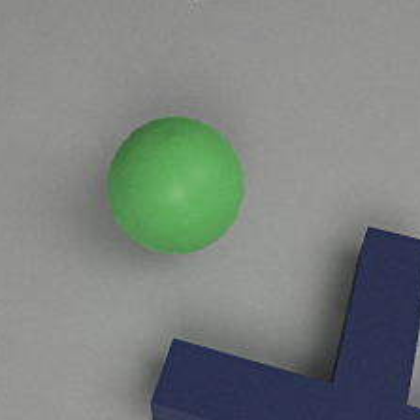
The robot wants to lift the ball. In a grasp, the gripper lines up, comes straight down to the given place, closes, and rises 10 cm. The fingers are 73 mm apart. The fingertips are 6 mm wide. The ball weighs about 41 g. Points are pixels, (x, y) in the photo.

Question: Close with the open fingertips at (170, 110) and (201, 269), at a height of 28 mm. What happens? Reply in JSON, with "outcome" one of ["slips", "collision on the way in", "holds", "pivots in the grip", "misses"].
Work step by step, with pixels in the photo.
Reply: Way in: clear.
The fingers overlap it by 22 mm from their tips.
Width at the pads: 49 mm
Once gripped, the pads press on it about 15° from head-on.
Weight: about 41 g
Center of mass: (175, 185), 3 mm horizontally from the middle of where it's gripped
The pads can hold that.
Answer: {"outcome": "holds"}
